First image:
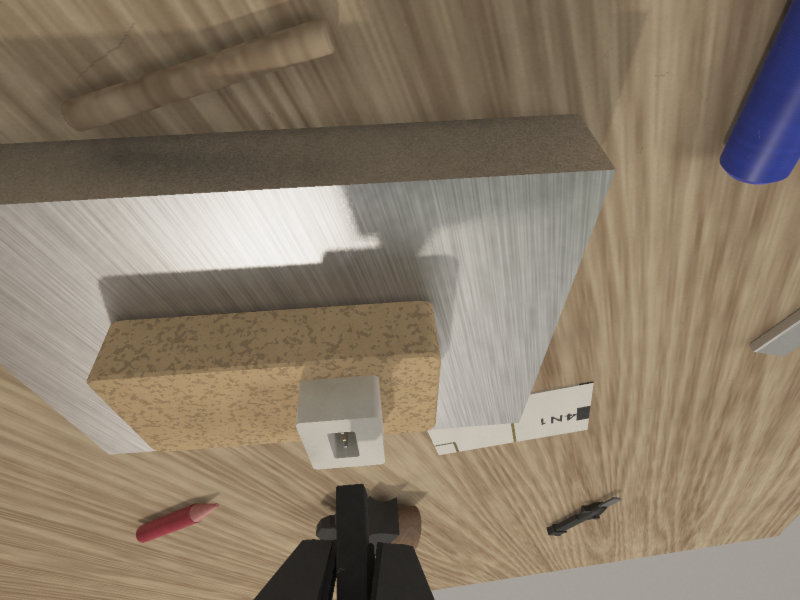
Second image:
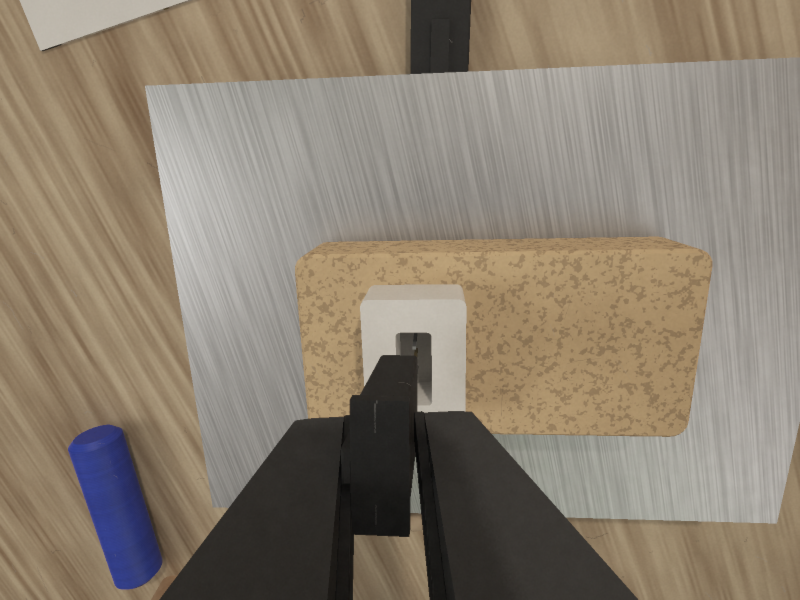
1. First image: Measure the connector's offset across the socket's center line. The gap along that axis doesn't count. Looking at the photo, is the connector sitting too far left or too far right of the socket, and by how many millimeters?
Too far right, 2 mm

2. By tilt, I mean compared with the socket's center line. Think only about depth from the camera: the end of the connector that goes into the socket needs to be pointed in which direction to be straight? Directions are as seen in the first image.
Away from the camera

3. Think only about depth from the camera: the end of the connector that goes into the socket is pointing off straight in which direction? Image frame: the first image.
Toward the camera
